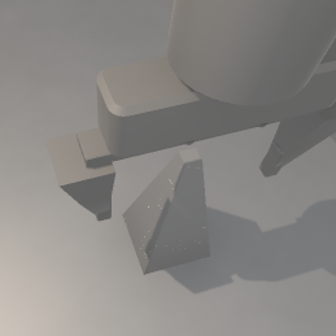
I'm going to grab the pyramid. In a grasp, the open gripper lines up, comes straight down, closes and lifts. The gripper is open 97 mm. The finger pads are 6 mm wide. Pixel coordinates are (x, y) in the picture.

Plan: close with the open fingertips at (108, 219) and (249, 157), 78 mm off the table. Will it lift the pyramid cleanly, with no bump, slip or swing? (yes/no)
yes
